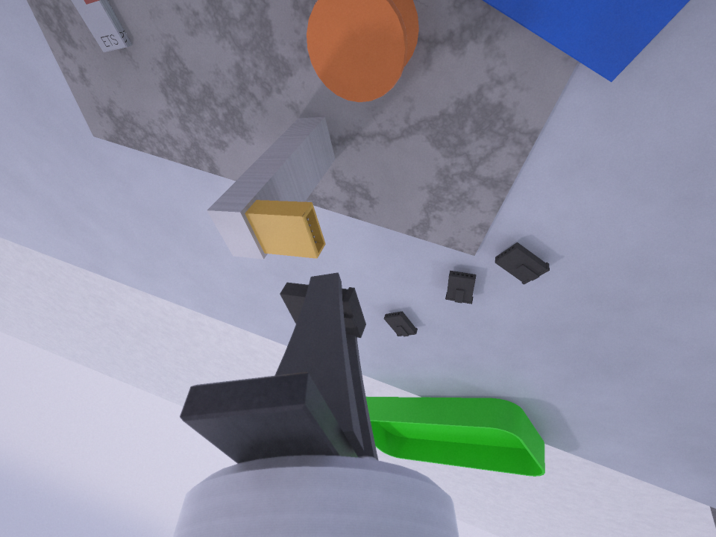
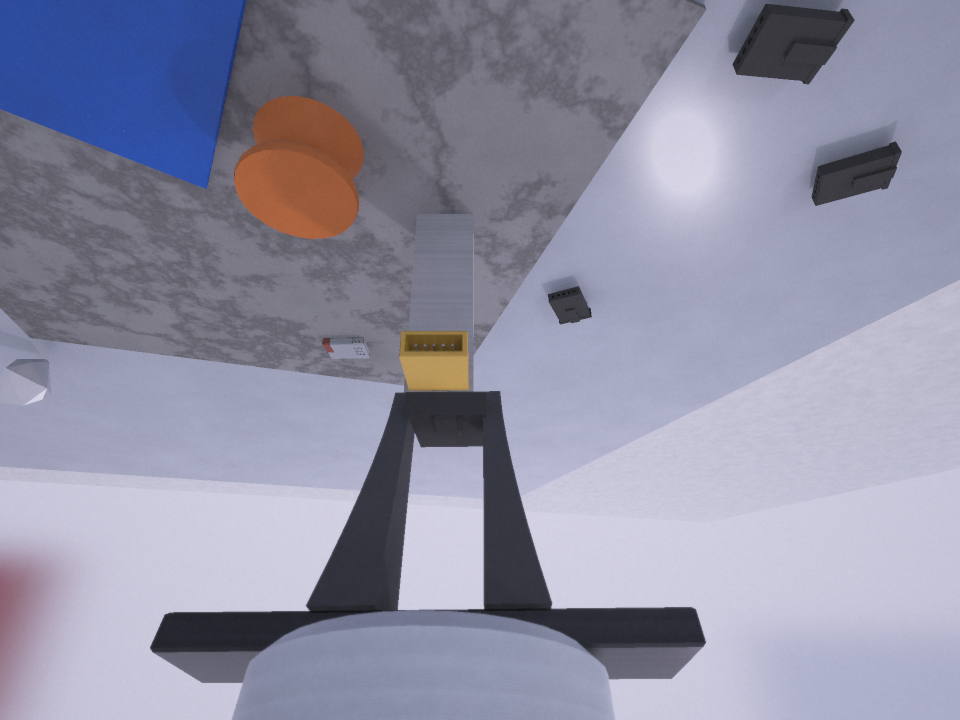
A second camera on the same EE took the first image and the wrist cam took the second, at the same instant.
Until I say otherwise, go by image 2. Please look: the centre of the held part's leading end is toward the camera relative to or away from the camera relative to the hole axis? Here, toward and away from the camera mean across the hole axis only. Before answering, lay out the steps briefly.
Image 2: leading end at (452, 438), hole at (433, 342)
Image 1: leading end at (291, 304), hole at (315, 231)
Let g be the gap along the axis, d the offset away from image 2's camera, and s the offset to the right in image 2
s ≈ 1.6 mm
In image 2 it looks -27.9 mm out along the axis: 0.5 g + 0.86 d - 0.01 s = -27.9
In image 1 it looks -7.1 mm out along the axis: 0.88 g + 0.3 d + 0.36 s = -7.1
Solving: g = 2.9 mm, d = -34.1 mm
Answer: toward
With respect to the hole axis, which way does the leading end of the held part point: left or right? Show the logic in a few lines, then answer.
Leading end at (452, 438)
20 mm back along its center line: (447, 412)
If it were straight, that would be at (449, 412)
The difference has a component of 2.1 px left
At about 3.99 px/mm, that's 2.1 / 3.99 = 0.5 mm
Its rear end leans asin(0.5 / 20) = 1° that way, so its leading end points right
Answer: right
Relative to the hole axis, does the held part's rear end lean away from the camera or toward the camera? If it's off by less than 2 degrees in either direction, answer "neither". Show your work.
Leading end at (452, 438)
20 mm back along its center line: (447, 412)
If it were straight, that would be at (449, 412)
The difference has a component of 0.4 px away from the camera
At about 3.71 px/mm, that's 0.4 / 3.71 = 0.1 mm
Its rear end leans asin(0.1 / 20) = 0° that way
Answer: neither
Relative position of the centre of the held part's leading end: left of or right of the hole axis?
right
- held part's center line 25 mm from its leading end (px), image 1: (355, 313)
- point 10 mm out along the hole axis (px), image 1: (337, 232)
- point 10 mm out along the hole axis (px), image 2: (431, 326)
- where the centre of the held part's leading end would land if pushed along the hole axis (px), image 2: (453, 441)
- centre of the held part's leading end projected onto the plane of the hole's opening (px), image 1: (284, 303)
